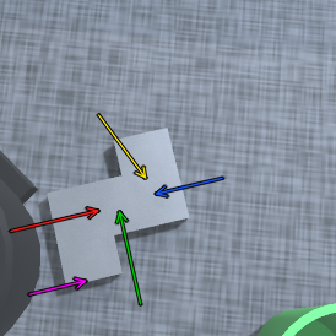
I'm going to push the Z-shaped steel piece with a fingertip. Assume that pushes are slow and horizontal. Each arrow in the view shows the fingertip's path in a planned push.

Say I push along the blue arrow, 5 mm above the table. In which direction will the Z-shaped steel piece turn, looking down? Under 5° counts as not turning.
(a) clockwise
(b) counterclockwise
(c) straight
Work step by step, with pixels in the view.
The push goes from (222, 178) to (156, 193).
In the view, it goes mostly left.
The center of mass is at (118, 206).
The push's line passes through the center of mass.
Pushing left, through the center of mass, slides it with almost no turn.
Answer: c
